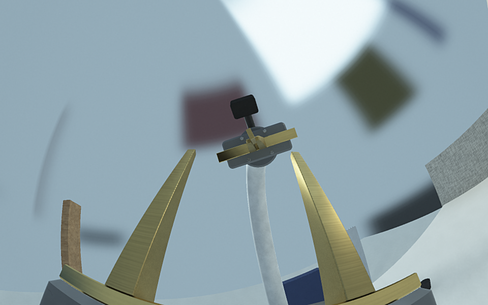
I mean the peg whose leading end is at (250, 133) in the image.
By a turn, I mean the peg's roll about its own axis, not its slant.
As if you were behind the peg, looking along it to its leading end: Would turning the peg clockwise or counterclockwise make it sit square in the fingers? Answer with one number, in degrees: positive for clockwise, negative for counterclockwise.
-8
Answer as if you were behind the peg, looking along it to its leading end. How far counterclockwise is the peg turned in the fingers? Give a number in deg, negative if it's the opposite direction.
-8
